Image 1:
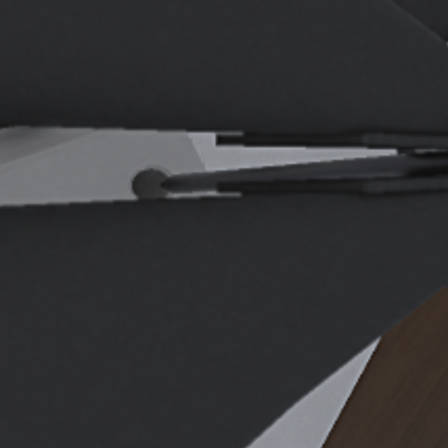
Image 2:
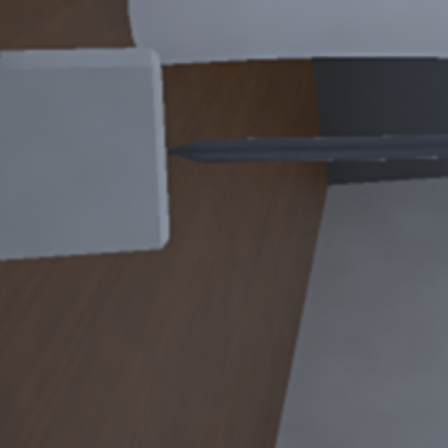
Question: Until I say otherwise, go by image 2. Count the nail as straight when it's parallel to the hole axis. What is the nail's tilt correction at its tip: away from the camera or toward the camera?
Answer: The tip needs 2° toward the camera.

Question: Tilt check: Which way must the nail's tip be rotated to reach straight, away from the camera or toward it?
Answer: The tip must be rotated 2° toward the camera.

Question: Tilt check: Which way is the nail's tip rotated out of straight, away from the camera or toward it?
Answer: The tip is rotated 2° away from the camera.

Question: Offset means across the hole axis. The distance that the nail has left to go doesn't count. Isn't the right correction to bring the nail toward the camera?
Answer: No

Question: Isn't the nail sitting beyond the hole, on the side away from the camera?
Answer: No

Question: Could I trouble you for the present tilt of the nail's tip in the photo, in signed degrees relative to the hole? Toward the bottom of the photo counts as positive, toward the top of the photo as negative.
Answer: -2°
